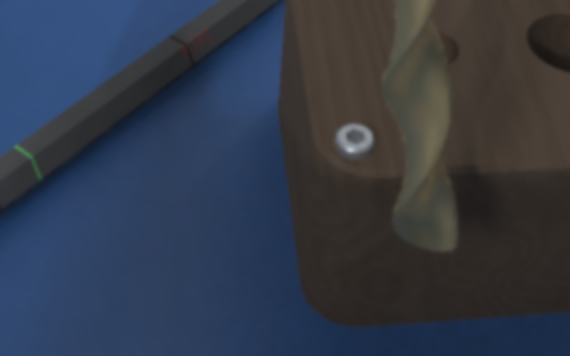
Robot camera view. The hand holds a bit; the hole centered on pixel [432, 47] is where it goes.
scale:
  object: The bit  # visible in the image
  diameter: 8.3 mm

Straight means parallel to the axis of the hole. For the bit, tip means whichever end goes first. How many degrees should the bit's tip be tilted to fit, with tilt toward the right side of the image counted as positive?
-9°
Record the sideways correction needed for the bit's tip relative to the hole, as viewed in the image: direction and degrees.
Left, 9°
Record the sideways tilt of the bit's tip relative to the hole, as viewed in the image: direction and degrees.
Right, 9°
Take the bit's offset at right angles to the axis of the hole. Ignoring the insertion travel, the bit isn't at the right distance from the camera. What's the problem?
It's too close to the camera.
